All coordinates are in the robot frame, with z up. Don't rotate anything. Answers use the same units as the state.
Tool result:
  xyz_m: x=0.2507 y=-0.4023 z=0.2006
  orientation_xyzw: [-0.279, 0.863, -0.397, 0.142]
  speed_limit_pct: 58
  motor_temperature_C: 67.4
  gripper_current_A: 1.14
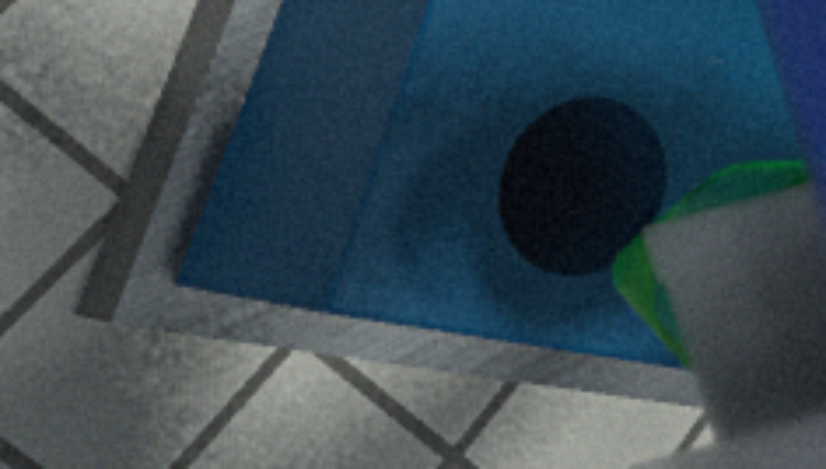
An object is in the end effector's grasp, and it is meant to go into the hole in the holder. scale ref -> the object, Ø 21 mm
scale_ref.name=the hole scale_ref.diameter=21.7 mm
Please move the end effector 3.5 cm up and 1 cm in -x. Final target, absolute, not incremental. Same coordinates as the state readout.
x=0.2407 y=-0.4023 z=0.2356
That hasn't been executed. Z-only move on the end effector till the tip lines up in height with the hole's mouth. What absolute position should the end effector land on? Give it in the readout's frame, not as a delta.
x=0.2507 y=-0.4023 z=0.1598
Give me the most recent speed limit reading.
58%
